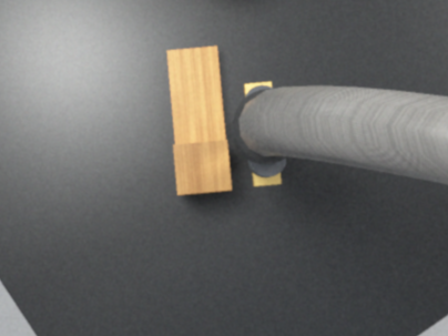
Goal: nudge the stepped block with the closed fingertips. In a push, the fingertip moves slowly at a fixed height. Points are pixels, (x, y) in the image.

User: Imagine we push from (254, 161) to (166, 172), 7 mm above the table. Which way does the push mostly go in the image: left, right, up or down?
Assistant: left

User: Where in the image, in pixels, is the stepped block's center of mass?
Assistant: (200, 144)

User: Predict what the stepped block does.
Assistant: It slides, and turns clockwise by about 35° (seen from above).
